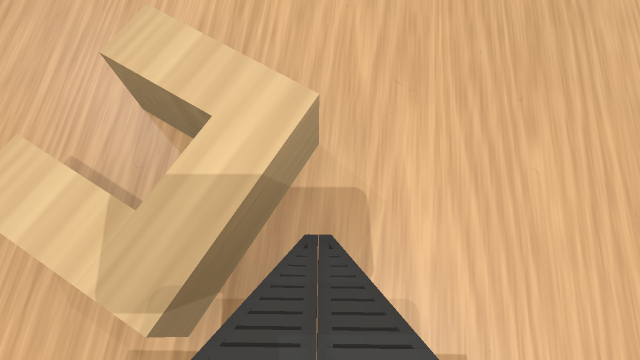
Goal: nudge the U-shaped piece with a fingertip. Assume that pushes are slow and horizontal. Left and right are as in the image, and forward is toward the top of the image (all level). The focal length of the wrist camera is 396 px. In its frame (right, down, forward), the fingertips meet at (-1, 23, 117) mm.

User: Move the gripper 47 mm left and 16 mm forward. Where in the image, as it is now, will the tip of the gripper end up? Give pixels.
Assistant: (164, 206)

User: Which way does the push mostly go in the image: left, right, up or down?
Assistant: left

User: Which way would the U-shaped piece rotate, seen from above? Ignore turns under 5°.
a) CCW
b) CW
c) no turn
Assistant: b
